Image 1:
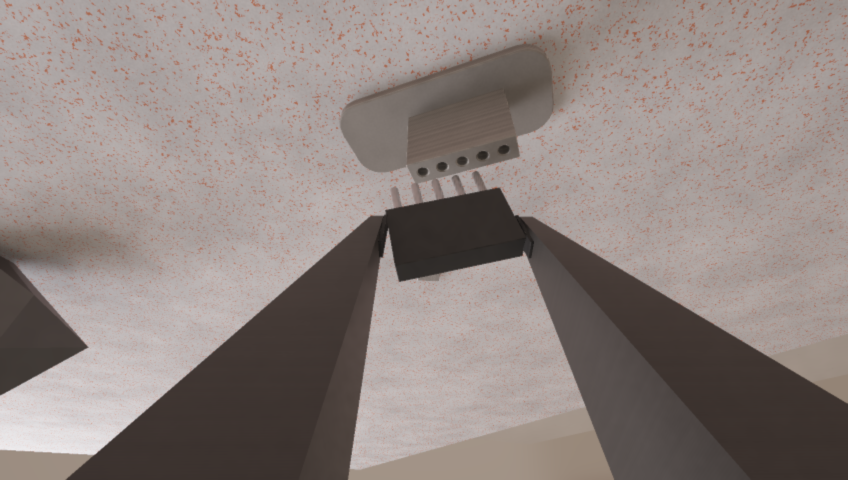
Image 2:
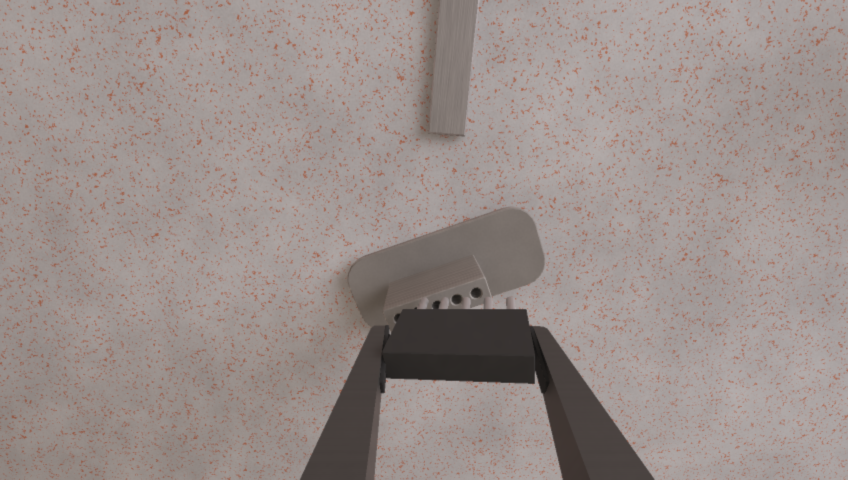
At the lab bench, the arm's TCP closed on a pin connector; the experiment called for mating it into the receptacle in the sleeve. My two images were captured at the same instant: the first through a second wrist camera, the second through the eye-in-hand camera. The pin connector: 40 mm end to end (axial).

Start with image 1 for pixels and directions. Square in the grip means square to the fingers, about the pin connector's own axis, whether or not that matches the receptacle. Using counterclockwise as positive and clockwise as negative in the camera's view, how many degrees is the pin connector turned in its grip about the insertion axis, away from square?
+6°
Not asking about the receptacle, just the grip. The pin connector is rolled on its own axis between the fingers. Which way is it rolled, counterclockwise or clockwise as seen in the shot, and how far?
Counterclockwise, 6°
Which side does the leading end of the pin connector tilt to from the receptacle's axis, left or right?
left
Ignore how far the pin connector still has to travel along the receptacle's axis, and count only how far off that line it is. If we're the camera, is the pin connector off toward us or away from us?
away from us
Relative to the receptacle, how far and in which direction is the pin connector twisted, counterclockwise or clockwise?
It's twisted 14° clockwise.
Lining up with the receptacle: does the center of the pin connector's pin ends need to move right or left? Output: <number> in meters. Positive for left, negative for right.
-0.011
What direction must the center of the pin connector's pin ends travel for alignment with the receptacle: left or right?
right
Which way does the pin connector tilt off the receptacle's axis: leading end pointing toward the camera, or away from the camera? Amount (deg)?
3° away
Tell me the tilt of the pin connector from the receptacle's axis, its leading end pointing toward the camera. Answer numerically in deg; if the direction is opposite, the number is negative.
-3
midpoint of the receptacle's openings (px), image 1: (462,161)
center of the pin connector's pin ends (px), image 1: (435,182)
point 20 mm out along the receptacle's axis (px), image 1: (466,198)
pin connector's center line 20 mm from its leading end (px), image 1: (446,217)
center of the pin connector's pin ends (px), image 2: (466,300)
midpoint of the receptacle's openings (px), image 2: (437,306)
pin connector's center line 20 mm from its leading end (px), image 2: (462,329)
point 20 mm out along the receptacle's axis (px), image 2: (439,330)
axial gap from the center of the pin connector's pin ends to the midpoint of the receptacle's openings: 0.006 m
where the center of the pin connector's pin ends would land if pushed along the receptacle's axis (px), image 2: (464,294)
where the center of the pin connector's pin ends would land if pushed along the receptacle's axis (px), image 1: (434,171)
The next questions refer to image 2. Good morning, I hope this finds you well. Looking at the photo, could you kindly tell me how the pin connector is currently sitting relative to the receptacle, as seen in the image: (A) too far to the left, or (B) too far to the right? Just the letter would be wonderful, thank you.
B
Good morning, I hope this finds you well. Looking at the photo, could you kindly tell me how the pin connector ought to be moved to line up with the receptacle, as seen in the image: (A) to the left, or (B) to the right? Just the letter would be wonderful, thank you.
A
